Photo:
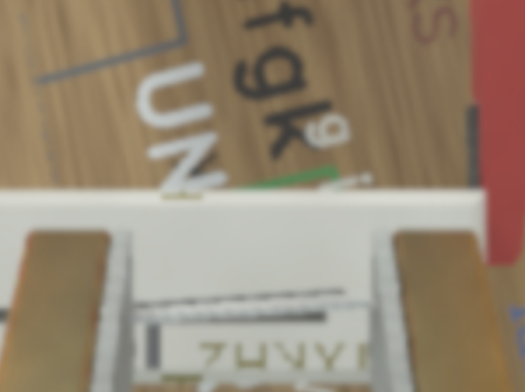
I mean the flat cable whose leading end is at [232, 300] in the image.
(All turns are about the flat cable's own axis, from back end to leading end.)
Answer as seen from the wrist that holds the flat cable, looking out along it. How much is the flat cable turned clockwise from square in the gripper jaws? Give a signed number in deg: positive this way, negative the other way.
-4

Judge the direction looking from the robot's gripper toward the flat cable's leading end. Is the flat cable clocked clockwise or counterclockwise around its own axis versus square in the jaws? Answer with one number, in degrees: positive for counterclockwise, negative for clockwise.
4
